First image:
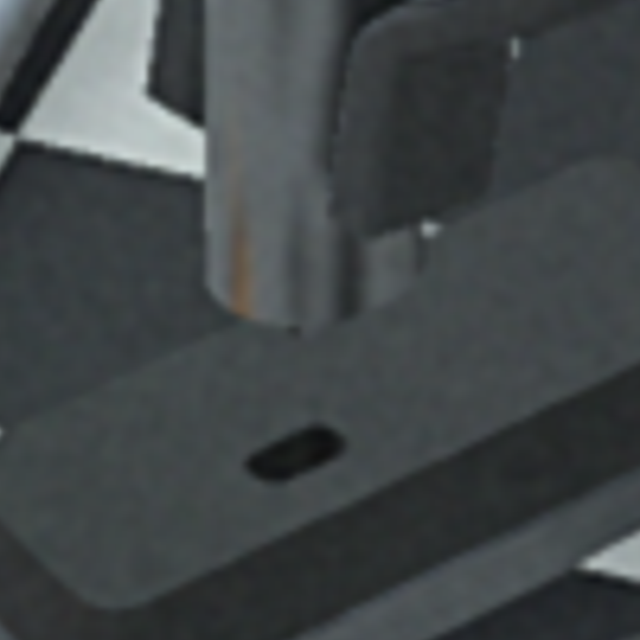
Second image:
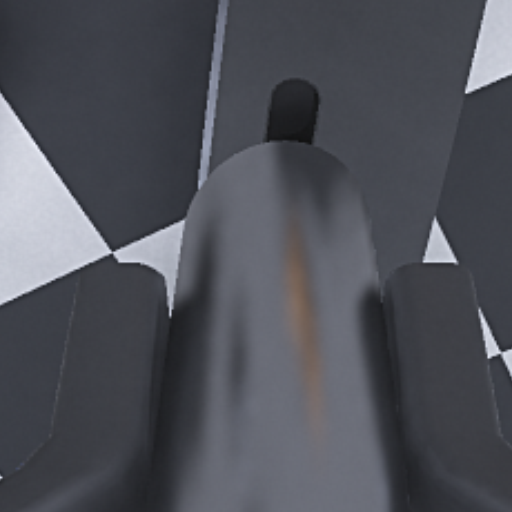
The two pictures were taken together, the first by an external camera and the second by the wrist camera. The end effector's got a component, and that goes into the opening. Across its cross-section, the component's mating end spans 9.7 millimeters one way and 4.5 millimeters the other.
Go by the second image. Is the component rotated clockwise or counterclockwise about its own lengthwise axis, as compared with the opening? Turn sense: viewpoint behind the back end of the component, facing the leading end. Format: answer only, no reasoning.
Clockwise

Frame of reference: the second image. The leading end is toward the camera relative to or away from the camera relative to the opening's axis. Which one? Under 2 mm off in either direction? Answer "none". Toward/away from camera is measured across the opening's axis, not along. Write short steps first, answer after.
The second image: leading end at [275, 202], opening at [292, 122]
The first image: leading end at [316, 322], opening at [297, 451]
Let g be the gap along the axis, d the offset away from the second image's camera, and s the offset to the right in the second image
s ≈ -1.9 mm
In the second image it looks 8.0 mm out along the axis: 0.44 g + 0.9 d + 0.02 s = 8.0
In the first image it looks 12.2 mm out along the axis: 0.75 g + 0.46 d + 0.47 s = 12.2
Solving: g = 17.1 mm, d = 0.6 mm
=> none

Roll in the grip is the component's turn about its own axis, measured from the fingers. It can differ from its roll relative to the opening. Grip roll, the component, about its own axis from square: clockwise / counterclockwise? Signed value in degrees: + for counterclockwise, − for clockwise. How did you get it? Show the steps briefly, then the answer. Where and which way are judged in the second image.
Across its leading end, its midline runs from [262, 199] to [288, 204]
Square in the fingers, that would run from [262, 202] to [288, 202]
So it's rolled about 13° clockwise
=> -13
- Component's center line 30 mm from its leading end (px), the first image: [317, 73]
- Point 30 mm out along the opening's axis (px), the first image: [297, 209]
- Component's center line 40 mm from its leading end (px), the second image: [275, 496]
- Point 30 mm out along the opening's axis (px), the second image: [296, 269]
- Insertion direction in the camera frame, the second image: [0.00, -0.56, 0.83]
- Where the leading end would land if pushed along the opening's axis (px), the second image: [275, 128]
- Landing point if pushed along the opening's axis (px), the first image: [316, 458]
